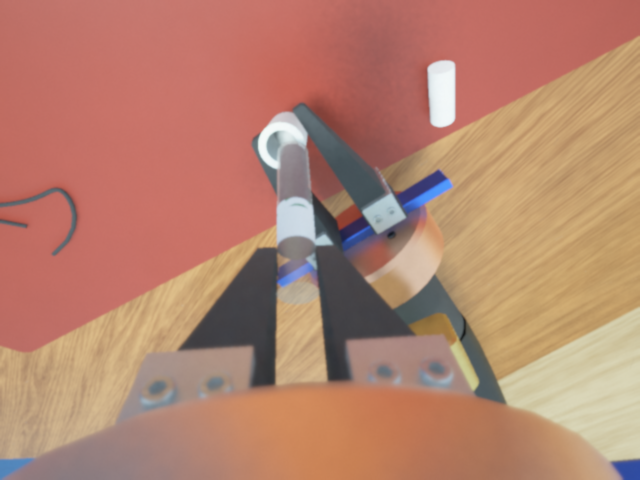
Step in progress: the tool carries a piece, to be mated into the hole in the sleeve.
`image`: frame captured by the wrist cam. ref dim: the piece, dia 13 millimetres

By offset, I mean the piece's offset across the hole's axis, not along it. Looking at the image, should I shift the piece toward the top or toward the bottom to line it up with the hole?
Shift it toward the top of the image.
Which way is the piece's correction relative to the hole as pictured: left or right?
Left
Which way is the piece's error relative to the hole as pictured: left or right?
Right
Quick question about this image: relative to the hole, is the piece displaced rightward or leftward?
It's displaced rightward.
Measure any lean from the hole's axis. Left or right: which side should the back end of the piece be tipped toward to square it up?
Left
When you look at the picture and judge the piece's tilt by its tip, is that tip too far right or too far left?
The tip is too far left.
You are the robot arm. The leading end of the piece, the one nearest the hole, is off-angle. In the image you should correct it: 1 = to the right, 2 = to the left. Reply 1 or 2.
1
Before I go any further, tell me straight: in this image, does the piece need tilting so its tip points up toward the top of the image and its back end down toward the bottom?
No
